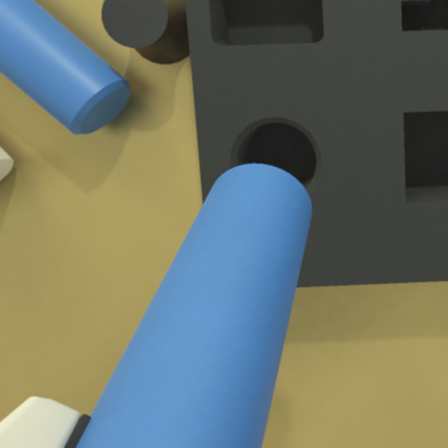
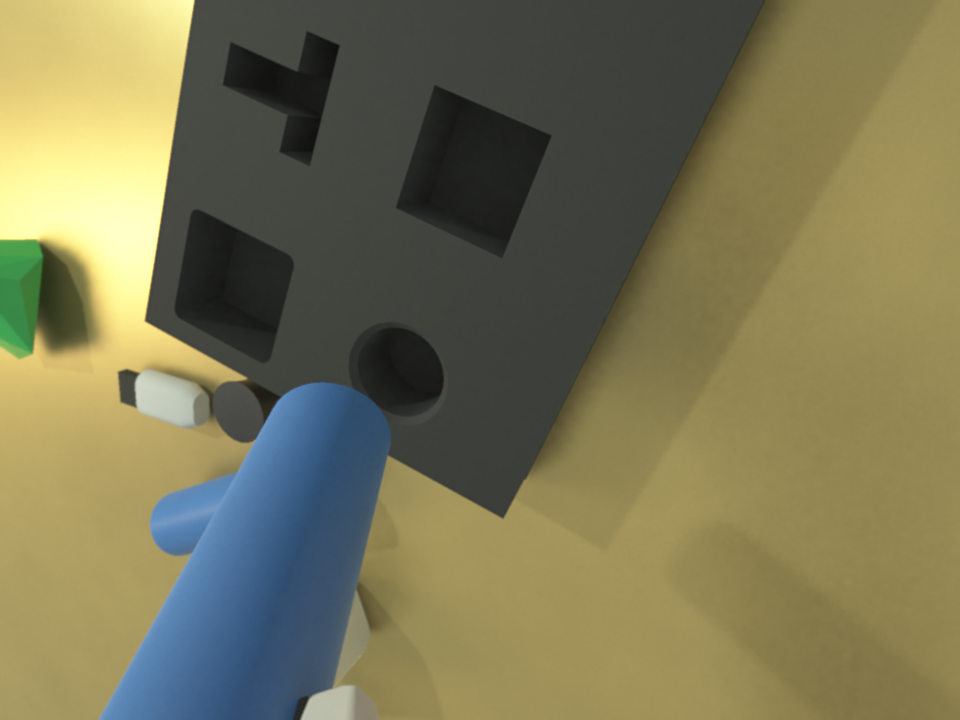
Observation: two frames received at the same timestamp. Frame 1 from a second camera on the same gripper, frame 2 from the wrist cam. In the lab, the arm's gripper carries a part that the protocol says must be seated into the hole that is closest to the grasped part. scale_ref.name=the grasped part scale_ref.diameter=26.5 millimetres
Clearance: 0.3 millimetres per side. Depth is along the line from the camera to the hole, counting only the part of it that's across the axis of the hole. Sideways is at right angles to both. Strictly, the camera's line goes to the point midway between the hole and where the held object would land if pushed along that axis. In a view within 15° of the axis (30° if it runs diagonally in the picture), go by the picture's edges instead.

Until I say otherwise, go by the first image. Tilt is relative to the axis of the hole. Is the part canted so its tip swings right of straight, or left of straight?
Right
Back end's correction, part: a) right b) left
a
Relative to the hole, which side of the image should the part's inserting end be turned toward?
Left
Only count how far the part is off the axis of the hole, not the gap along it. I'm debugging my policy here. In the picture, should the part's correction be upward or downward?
Upward
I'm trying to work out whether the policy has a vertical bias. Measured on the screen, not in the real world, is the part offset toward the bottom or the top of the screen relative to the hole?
Bottom
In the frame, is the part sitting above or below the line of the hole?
Below
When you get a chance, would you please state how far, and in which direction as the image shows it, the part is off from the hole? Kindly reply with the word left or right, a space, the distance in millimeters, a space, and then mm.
right 3.4 mm
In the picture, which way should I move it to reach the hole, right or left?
left
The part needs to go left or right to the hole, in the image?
Left
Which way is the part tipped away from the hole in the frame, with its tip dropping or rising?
rising
